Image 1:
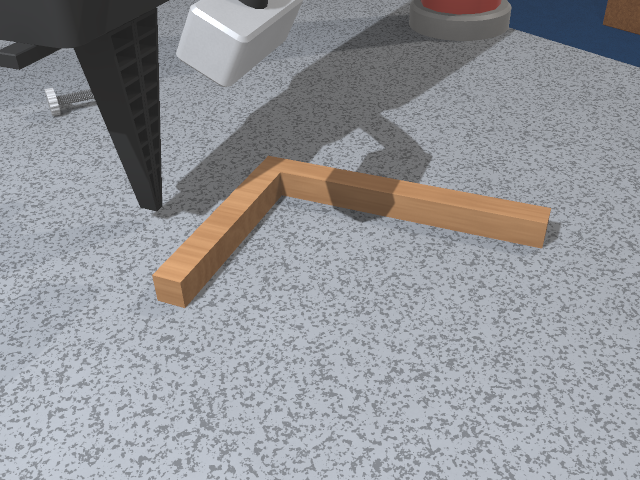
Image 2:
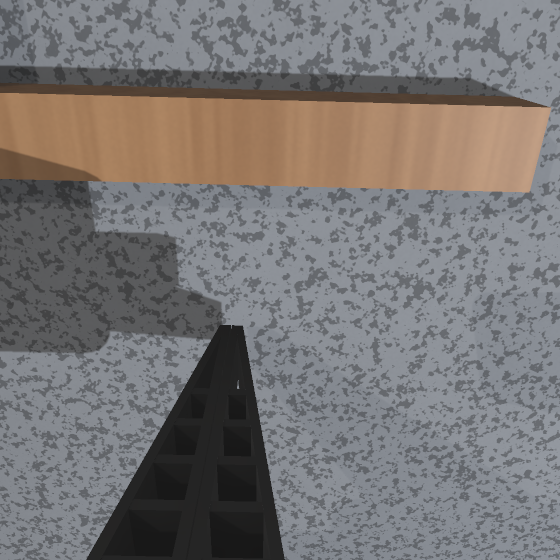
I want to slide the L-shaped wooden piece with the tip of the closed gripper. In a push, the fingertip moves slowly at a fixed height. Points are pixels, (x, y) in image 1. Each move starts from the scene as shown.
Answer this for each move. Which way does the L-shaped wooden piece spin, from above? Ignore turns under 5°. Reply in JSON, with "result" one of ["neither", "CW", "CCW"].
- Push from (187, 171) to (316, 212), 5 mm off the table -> {"result": "neither"}
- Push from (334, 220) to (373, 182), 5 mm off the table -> {"result": "neither"}
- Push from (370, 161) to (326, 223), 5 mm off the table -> {"result": "neither"}
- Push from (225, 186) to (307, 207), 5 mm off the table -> {"result": "neither"}
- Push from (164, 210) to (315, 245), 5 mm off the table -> {"result": "CCW"}
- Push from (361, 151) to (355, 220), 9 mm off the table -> {"result": "CW"}
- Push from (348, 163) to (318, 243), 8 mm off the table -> {"result": "neither"}
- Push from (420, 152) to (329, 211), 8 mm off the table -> {"result": "neither"}
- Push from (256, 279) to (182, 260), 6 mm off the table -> {"result": "CW"}
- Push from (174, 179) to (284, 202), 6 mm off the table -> {"result": "neither"}
